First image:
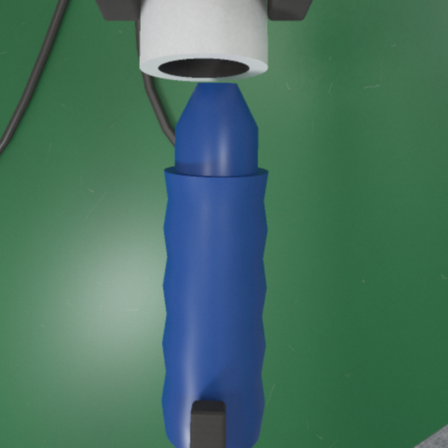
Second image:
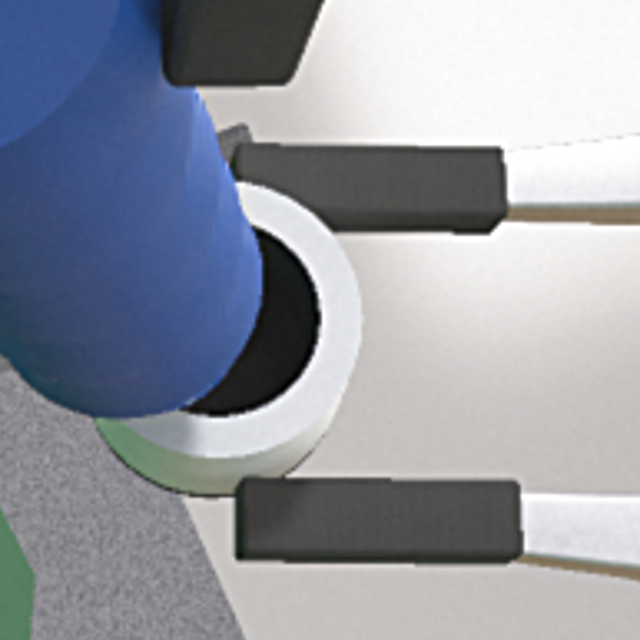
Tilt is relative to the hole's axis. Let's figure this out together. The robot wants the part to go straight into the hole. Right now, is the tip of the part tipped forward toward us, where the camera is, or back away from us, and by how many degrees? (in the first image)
Forward toward us, 9 degrees.

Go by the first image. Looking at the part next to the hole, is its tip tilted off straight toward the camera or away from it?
Its tip is tilted off toward the camera.

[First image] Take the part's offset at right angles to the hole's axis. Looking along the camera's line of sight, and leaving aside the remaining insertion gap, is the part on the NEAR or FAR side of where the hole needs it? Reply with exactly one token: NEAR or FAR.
FAR

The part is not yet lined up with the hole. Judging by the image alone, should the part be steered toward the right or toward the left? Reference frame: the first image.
Toward the left

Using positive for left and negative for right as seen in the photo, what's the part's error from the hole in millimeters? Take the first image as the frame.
-3 mm
